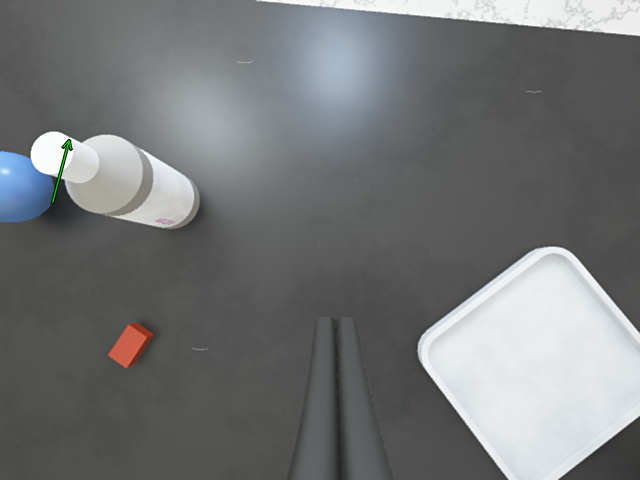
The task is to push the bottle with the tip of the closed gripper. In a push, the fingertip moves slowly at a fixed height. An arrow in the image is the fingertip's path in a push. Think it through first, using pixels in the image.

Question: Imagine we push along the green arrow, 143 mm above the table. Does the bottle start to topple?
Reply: Center of mass: (138, 187)
Path: (52, 202) to (69, 140)
The push is 143 mm up, and the edge of the base is 32 mm past the center of mass.
Tipping takes table friction over about 0.2, and most tables have more.
Answer: Yes
